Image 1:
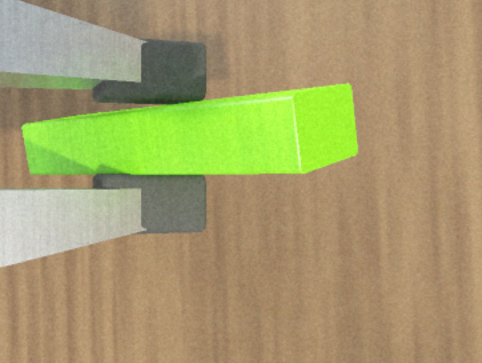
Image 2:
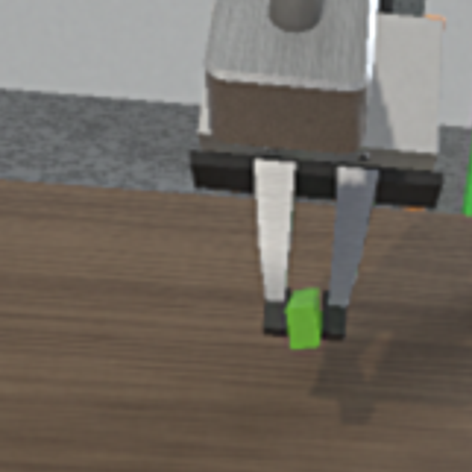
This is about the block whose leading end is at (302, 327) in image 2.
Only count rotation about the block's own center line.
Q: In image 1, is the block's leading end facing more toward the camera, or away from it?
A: toward
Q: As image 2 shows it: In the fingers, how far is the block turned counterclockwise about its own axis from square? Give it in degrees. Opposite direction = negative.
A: 11.4
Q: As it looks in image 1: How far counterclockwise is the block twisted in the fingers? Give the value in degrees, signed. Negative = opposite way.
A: 11.4
